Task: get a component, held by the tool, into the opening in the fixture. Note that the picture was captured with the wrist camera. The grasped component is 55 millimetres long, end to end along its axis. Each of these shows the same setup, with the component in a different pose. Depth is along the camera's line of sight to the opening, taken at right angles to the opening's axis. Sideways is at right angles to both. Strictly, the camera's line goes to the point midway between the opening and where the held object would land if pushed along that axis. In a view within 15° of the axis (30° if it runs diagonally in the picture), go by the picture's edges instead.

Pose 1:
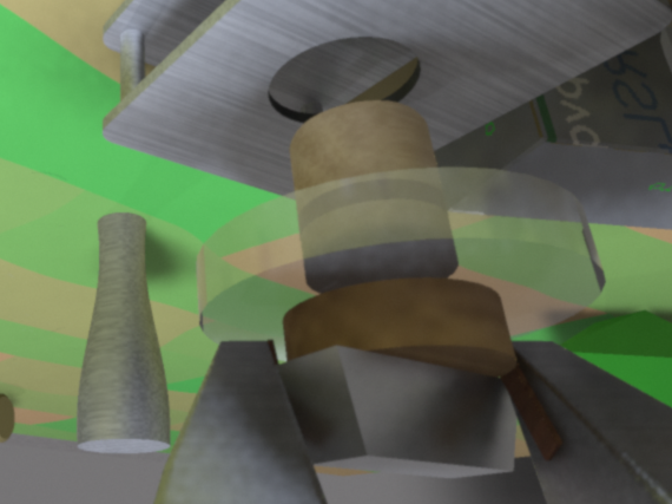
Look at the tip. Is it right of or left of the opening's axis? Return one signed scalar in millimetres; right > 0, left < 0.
0.8
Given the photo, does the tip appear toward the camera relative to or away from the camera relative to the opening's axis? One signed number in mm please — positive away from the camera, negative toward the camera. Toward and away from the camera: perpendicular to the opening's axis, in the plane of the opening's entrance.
6.3
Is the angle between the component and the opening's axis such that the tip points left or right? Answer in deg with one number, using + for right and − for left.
0.0
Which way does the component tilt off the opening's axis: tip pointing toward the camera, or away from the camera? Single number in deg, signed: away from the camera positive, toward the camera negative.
0.0
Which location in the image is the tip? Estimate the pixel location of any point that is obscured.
x=356, y=136
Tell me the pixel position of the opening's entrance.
x=342, y=84

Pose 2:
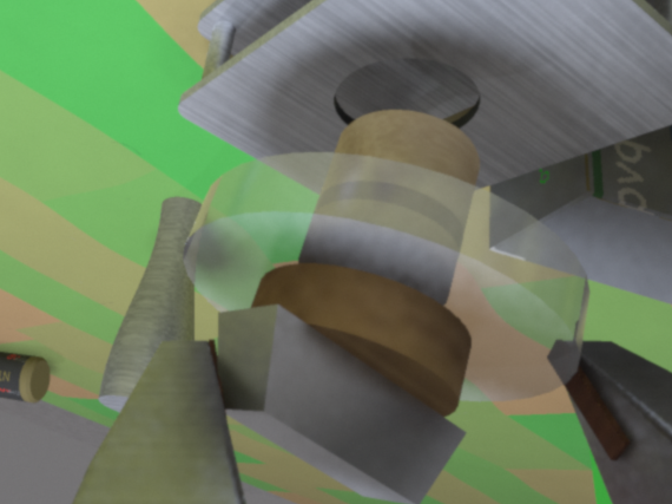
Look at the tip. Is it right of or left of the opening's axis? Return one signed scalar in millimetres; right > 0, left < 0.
1.2
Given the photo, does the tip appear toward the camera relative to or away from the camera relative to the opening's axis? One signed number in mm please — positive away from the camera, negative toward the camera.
-3.9
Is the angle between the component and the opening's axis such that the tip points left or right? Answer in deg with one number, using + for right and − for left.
9.4
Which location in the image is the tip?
x=407, y=151
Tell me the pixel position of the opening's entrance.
x=404, y=103

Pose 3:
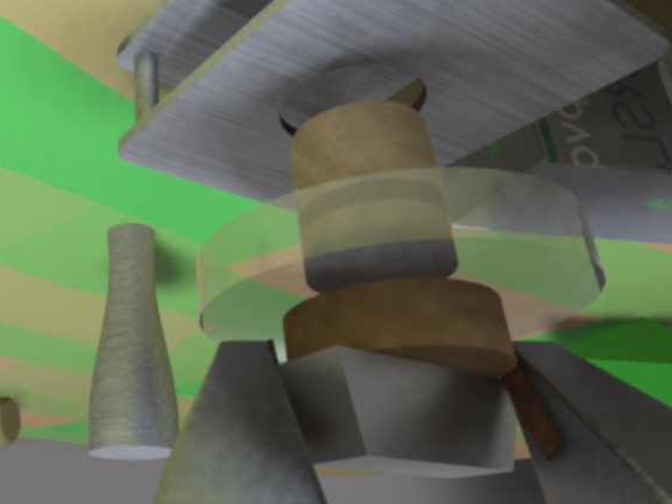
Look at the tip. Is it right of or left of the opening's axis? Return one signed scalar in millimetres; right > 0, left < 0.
0.0
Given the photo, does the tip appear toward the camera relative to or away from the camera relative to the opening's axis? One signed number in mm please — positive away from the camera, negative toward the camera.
0.0
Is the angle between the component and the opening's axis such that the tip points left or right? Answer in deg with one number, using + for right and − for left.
0.0
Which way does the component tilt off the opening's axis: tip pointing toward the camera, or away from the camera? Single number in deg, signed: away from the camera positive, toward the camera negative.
0.0
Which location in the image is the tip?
x=356, y=136
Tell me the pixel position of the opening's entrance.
x=351, y=108

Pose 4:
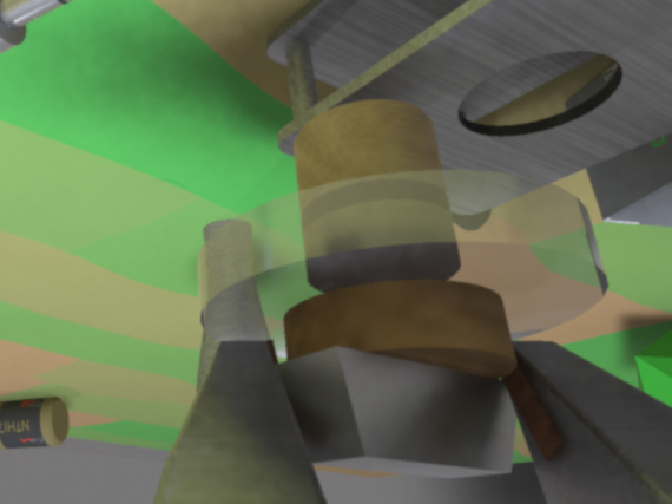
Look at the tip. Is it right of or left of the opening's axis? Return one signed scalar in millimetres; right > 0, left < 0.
-28.1
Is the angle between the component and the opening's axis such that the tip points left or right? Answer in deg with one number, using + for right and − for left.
1.2
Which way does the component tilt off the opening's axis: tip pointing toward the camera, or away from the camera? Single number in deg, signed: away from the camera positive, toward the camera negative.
-0.4
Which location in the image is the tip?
x=360, y=135
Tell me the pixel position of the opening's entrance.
x=536, y=97

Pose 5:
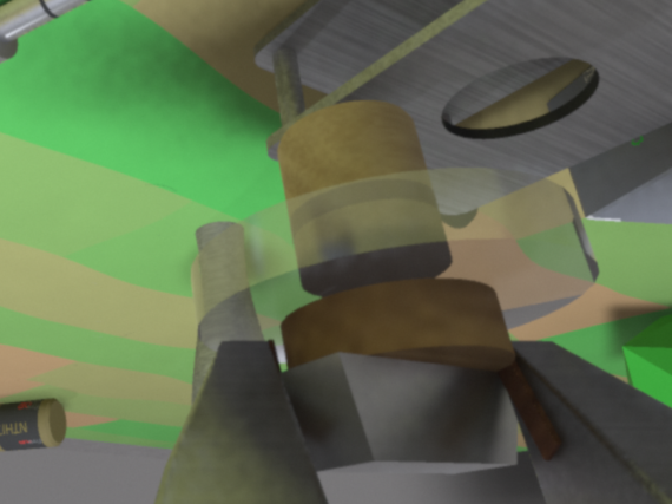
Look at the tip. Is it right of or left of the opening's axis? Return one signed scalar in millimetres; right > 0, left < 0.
-28.3
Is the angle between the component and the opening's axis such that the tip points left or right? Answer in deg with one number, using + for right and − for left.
-1.7
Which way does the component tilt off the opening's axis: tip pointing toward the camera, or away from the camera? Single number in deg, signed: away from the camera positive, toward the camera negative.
-1.2
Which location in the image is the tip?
x=343, y=136
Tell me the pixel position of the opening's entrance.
x=517, y=101

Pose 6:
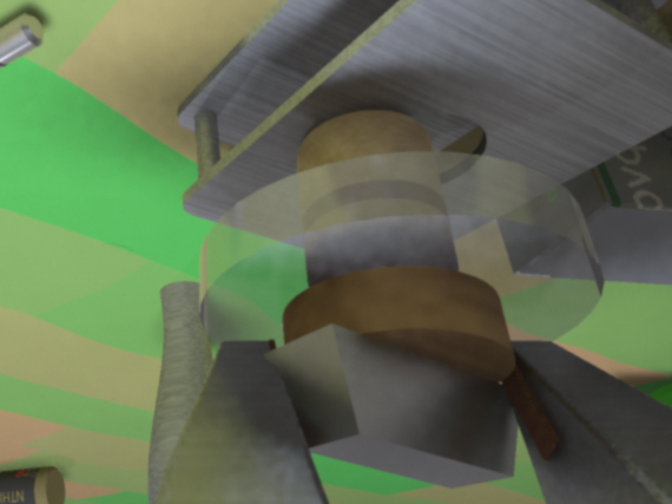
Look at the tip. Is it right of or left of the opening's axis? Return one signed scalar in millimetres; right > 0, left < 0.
-8.1
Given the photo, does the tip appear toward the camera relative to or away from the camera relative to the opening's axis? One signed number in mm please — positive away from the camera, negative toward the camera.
-7.3
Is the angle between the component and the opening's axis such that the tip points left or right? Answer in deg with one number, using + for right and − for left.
2.6
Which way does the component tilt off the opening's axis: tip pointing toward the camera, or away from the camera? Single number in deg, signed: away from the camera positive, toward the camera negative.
2.4
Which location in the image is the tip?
x=361, y=150
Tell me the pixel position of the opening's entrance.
x=412, y=157
